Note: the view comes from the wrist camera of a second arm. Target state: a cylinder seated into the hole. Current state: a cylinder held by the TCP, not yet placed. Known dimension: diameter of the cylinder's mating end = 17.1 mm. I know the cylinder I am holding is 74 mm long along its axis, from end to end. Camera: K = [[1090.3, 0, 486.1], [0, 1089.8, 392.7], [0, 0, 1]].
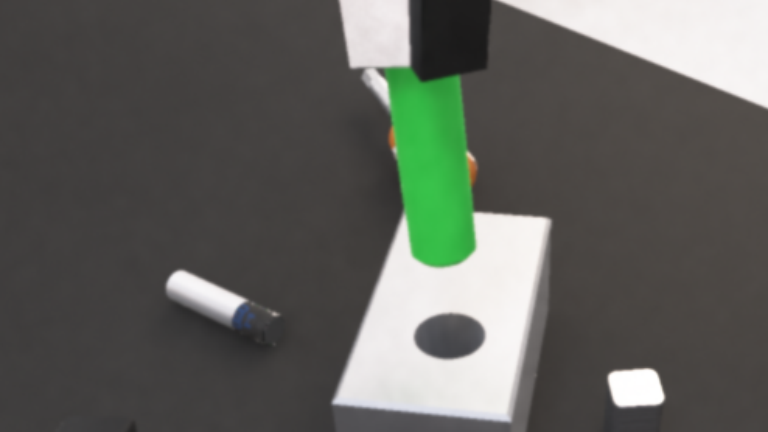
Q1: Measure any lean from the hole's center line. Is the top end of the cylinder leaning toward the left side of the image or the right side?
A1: Left side

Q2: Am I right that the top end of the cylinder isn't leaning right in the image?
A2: Yes

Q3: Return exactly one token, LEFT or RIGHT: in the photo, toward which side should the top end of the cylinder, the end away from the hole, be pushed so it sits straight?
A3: RIGHT

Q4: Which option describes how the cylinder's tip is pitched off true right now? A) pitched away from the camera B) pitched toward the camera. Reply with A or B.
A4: B

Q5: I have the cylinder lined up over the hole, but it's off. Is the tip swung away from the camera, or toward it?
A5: Toward the camera.

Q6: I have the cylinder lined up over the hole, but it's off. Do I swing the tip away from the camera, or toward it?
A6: Away from the camera.

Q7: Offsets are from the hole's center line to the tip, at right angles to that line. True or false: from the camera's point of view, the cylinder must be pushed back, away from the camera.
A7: False
